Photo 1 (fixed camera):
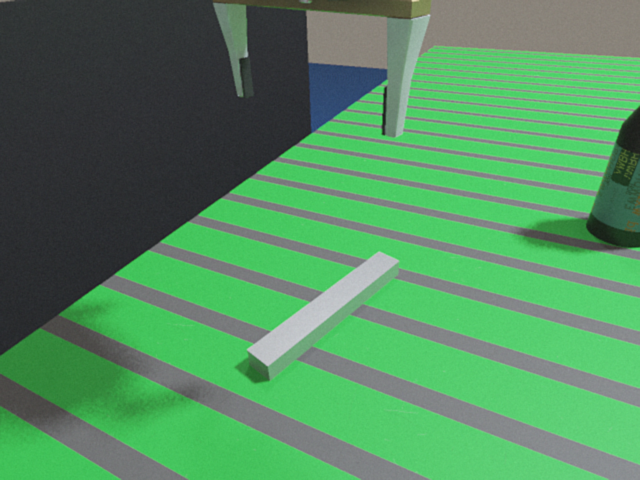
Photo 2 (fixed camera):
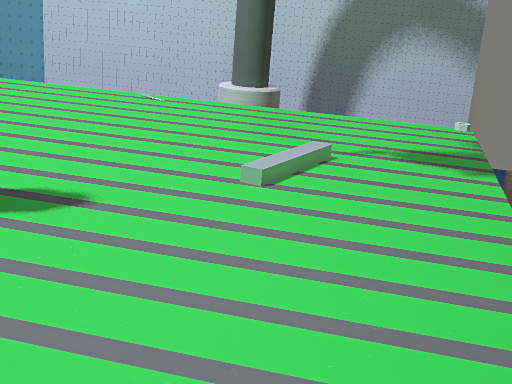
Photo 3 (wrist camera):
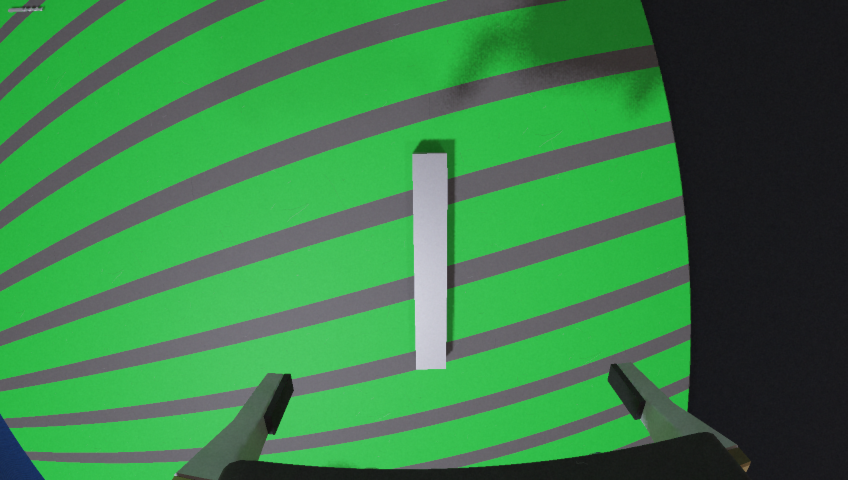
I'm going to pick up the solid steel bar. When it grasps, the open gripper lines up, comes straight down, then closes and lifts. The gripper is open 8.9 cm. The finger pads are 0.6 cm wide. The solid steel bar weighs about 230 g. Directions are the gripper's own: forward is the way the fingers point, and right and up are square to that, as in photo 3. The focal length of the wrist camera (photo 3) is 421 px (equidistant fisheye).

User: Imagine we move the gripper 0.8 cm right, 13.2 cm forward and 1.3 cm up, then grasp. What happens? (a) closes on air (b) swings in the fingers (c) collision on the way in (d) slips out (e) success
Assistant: e
